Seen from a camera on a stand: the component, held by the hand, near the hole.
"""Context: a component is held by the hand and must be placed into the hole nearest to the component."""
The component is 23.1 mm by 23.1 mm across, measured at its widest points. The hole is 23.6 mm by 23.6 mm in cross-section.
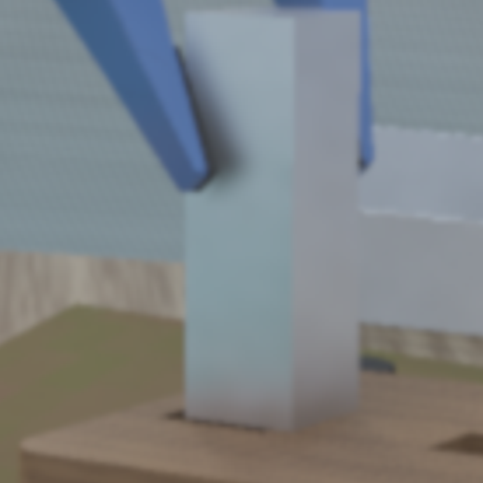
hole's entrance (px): [244, 413]
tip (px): [272, 413]
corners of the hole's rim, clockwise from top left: [156, 417], [225, 396], [330, 409], [263, 432]
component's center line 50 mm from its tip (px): [273, 145]
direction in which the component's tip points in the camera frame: [0.00, 0.99, 0.10]
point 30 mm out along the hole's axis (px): [244, 254]
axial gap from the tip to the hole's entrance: 0.7 mm
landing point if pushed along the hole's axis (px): [272, 417]
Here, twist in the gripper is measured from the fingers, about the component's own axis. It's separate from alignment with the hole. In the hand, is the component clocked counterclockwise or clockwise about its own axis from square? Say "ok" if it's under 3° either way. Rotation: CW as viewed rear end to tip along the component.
counterclockwise
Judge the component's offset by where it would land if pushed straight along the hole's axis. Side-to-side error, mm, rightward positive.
5.3 mm
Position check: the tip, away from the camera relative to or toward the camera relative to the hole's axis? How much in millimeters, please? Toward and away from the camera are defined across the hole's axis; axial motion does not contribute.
Hard to tell from this view: probably between 13.0 mm toward and 1.0 mm away. A closer look or another angle would help.
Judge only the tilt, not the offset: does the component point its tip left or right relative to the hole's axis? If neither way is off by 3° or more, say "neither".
neither
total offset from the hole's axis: 6.3 mm
